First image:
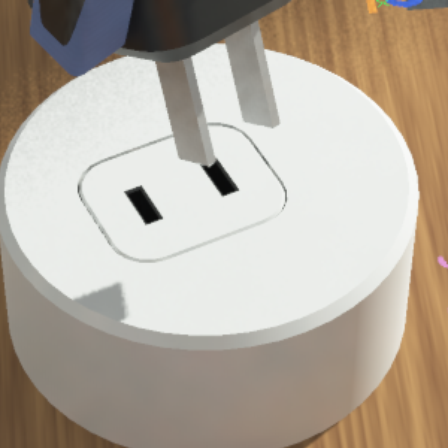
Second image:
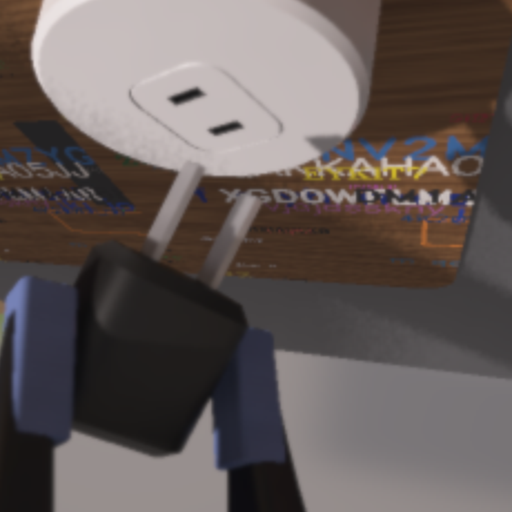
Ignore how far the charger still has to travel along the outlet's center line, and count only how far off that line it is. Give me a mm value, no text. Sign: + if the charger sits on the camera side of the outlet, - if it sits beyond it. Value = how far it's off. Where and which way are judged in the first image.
8
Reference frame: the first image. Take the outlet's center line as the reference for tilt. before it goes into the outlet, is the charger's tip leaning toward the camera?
yes
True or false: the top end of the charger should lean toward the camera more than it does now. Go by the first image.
True
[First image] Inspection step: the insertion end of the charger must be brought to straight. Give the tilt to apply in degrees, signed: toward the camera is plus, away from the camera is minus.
-21.9°
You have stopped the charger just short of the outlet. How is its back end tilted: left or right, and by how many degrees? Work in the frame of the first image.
Left, 12.4°
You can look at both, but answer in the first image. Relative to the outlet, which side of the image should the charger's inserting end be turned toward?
Left
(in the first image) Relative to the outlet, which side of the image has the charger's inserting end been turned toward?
Right
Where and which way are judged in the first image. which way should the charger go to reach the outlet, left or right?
left
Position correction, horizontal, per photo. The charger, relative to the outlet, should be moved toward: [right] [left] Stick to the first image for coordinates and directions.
Left
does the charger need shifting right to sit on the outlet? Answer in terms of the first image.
no
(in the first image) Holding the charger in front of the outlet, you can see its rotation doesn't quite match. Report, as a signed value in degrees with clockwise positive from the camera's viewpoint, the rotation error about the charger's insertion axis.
-18.2 degrees
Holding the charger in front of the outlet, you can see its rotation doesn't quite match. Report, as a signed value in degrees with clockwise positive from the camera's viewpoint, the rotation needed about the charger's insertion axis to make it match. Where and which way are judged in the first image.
+18.2 degrees
